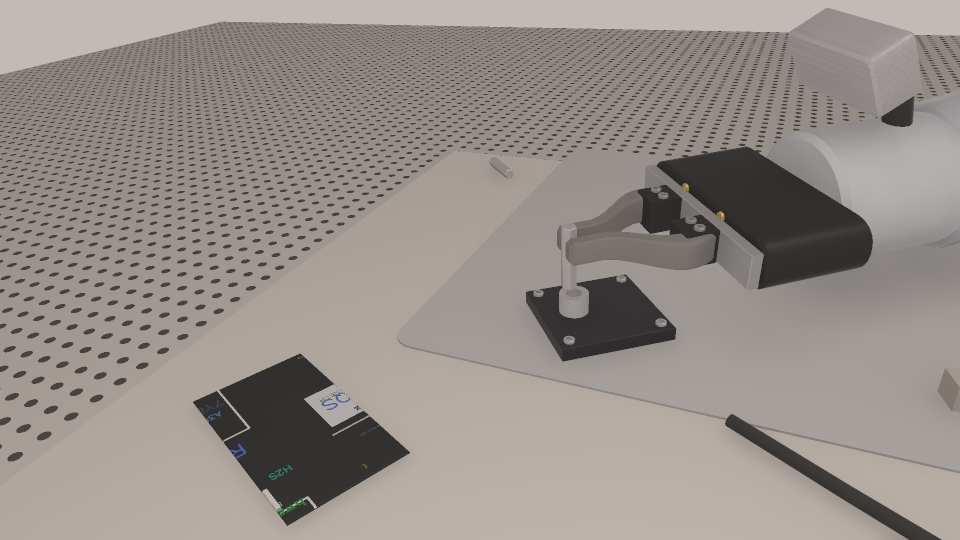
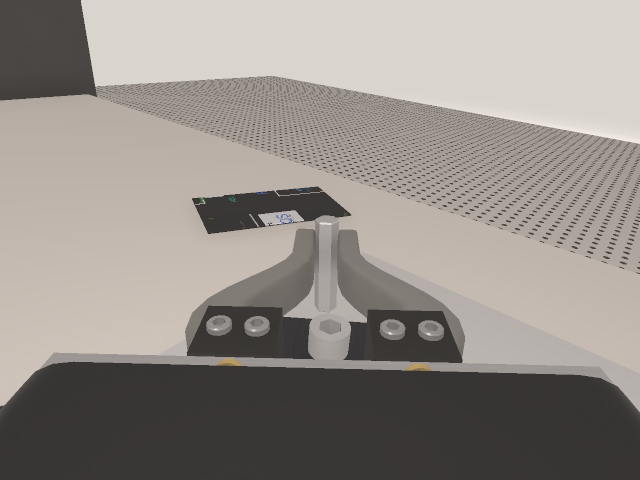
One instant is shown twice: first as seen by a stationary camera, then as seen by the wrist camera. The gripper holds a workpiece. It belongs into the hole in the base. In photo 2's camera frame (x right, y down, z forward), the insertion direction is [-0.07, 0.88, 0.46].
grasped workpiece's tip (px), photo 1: (568, 286)
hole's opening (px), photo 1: (574, 292)
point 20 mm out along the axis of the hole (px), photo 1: (574, 258)
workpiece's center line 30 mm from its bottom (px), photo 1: (568, 235)
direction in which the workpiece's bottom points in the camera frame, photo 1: [0.07, 0.84, 0.53]
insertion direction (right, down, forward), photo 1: [0.05, 0.88, 0.48]
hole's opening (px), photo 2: (330, 326)
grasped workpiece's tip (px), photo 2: (325, 307)
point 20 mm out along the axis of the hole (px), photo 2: (335, 280)
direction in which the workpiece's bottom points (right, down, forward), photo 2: [-0.01, 0.90, 0.43]
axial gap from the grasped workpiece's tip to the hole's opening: 5.7 mm
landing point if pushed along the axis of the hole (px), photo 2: (324, 319)
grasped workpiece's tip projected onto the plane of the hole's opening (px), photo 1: (568, 296)
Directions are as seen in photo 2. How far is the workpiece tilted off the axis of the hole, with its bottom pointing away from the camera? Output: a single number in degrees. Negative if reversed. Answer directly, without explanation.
-2
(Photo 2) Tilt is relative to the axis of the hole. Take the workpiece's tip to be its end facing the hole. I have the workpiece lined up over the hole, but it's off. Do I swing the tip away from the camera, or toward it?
Away from the camera.
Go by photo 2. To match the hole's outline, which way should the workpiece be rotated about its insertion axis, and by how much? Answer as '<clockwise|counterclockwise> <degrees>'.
clockwise 22
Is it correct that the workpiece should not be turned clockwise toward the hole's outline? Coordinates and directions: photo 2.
No
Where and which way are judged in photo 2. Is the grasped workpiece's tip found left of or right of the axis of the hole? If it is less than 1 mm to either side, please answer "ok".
left
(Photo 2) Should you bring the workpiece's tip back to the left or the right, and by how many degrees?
The left, 3°
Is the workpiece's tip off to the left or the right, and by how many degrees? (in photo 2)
The right, 3°
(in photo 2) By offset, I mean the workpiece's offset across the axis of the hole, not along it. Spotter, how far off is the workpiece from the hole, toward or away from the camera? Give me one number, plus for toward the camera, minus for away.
-3.7 mm
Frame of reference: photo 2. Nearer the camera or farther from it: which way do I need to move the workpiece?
Nearer the camera.
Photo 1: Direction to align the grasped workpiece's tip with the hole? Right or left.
right
